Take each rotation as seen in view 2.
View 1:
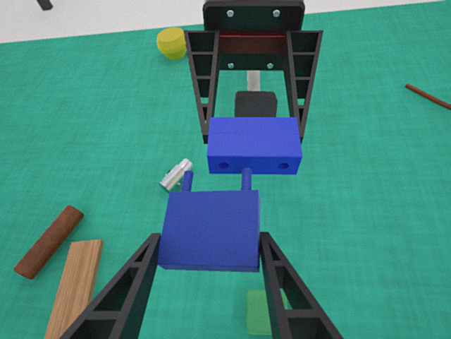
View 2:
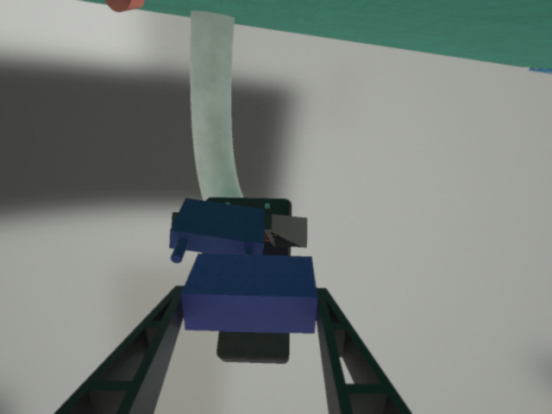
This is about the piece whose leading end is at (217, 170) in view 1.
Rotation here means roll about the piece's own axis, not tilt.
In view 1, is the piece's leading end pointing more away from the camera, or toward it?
Away

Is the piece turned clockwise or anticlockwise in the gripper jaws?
Clockwise

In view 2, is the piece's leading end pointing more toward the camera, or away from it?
Toward
